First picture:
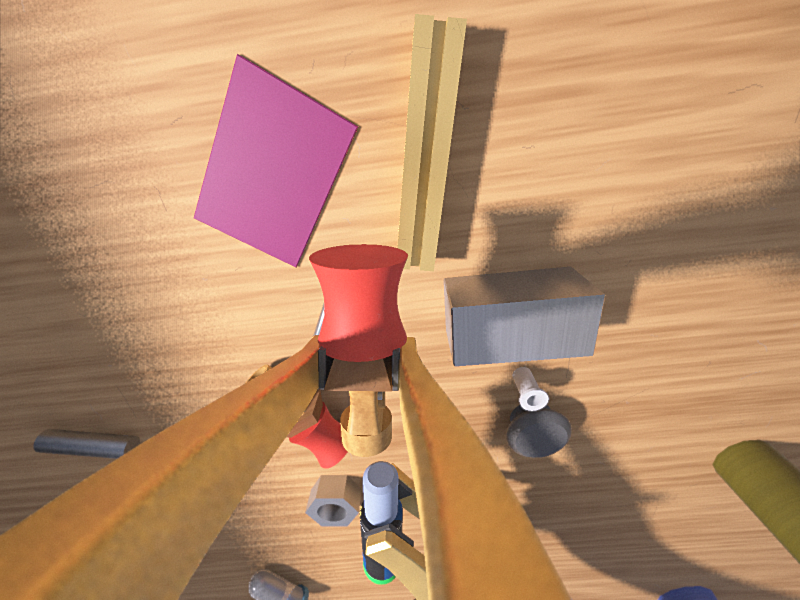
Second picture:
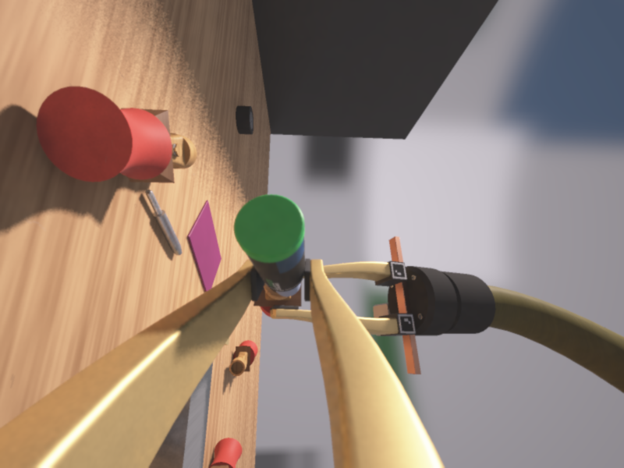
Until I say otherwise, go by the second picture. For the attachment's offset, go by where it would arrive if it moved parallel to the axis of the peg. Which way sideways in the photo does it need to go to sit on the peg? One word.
right
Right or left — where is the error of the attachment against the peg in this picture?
Left
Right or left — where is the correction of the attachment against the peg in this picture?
Right
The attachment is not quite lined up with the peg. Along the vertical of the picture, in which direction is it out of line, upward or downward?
Upward
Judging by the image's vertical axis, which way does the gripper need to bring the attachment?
Down
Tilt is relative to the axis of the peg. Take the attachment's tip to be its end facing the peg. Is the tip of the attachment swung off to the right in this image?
Yes.
